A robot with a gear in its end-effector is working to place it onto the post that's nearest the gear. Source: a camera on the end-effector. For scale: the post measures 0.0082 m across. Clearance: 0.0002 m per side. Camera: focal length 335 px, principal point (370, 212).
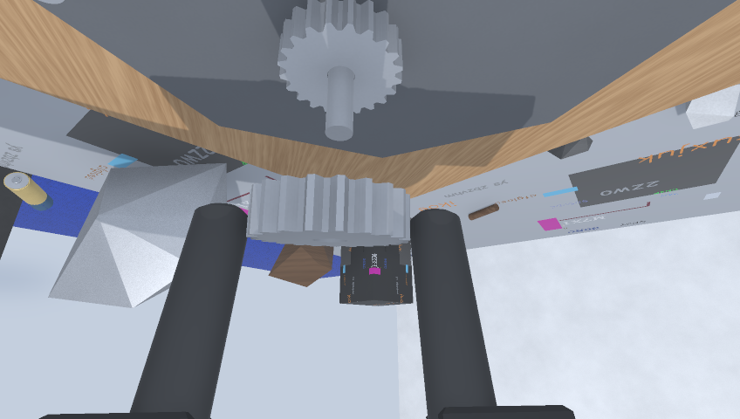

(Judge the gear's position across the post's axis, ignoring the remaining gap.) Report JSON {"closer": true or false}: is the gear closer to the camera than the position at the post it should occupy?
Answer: {"closer": true}
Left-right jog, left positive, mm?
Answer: -1.2 mm
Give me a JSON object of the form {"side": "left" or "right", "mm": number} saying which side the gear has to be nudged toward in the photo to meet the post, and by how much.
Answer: {"side": "right", "mm": 1.2}
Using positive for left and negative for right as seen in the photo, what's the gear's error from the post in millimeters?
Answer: +1.2 mm
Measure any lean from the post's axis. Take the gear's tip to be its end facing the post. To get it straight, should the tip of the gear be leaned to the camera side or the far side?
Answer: Lean it 9° to the far side.
